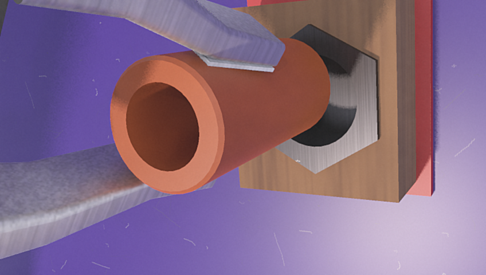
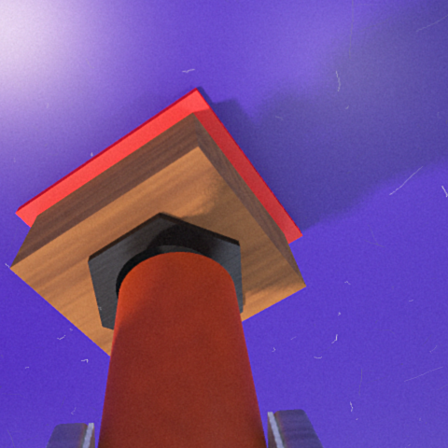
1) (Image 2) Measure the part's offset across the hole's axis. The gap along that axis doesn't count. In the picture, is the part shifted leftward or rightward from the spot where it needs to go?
It's shifted rightward.
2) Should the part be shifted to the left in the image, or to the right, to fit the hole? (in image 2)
It should be shifted to the left.
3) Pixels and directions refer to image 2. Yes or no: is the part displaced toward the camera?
Yes
